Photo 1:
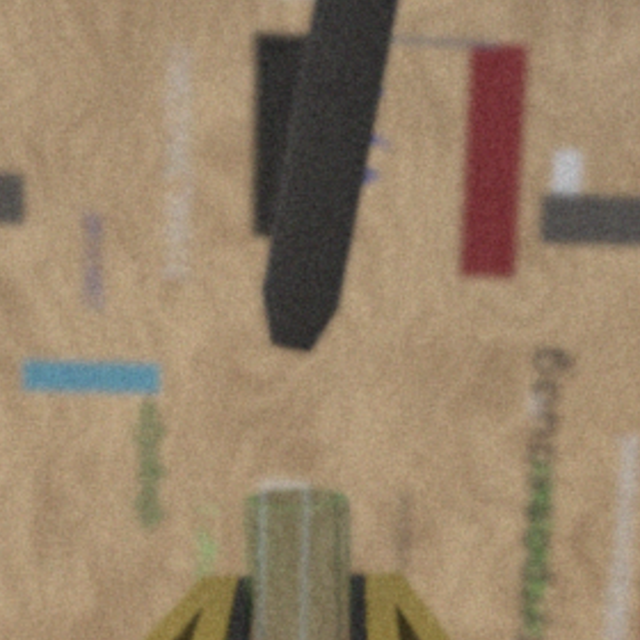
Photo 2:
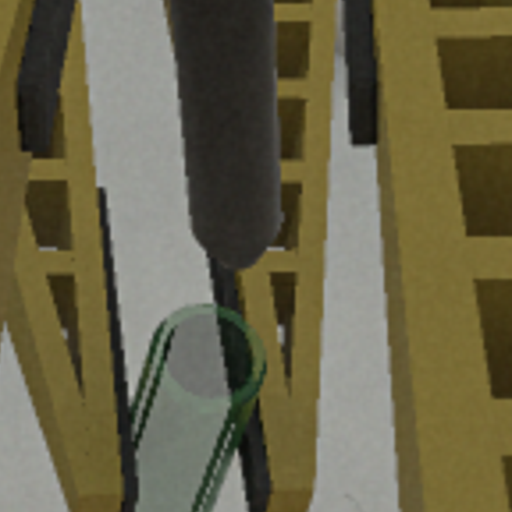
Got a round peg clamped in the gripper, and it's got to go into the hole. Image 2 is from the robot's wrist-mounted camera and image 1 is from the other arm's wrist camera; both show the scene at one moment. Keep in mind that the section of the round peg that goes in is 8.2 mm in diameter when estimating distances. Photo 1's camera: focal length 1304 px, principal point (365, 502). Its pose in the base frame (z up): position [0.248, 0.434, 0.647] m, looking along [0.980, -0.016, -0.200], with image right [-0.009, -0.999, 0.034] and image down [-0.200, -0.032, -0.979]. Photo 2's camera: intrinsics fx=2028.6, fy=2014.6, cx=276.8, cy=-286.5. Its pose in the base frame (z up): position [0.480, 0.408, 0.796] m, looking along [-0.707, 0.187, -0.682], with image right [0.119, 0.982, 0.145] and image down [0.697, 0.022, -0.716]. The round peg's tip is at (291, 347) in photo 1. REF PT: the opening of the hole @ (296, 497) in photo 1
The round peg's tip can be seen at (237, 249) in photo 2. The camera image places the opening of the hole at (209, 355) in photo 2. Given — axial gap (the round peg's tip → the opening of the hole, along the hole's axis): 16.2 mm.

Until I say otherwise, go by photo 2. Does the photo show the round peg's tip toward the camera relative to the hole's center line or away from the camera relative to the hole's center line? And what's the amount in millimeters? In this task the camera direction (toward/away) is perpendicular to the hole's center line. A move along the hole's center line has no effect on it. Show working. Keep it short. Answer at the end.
Photo 2: tip at (237, 249), hole at (209, 355)
Photo 1: tip at (291, 347), hole at (296, 497)
Let g be the gap along the axis, d the offset away from photo 2's camera, and s the offset to the right in photo 2
s ≈ -0.7 mm
In photo 2 it looks 9.5 mm out along the axis: 0.5 g + 0.86 d = 9.5
In photo 1 it looks 15.5 mm out along the axis: 0.98 g - 0.17 d + 0.08 s = 15.5
Solving: g = 16.2 mm, d = 1.7 mm
Answer: Away, 1.7 mm
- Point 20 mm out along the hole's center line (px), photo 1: (290, 308)
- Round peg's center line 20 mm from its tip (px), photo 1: (328, 150)
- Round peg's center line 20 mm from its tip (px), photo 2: (229, 117)
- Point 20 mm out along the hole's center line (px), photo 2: (248, 243)
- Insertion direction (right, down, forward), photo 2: [-0.20, 0.71, 0.67]
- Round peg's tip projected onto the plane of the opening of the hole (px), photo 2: (207, 338)
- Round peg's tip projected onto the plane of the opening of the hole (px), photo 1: (295, 500)

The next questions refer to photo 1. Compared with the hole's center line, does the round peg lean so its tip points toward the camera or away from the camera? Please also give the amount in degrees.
Away, 3°

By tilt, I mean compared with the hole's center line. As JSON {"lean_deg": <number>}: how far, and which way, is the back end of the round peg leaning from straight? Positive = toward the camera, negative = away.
{"lean_deg": 3}

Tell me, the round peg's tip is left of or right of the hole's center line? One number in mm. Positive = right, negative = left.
0.0

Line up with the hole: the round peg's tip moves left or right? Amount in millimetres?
0.0 mm
